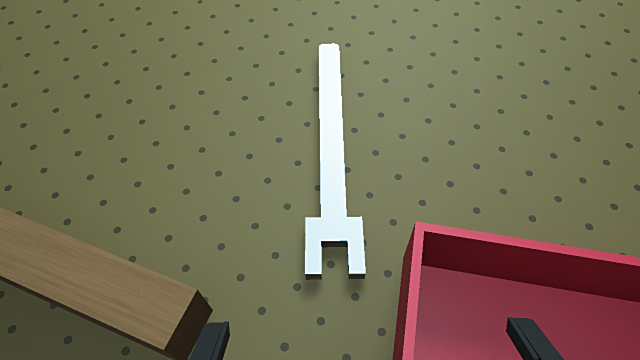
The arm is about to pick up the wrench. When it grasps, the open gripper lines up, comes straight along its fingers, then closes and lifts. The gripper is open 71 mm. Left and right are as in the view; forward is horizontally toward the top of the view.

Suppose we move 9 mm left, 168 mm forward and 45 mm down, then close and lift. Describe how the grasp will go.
The fingers miss it, and close on air.
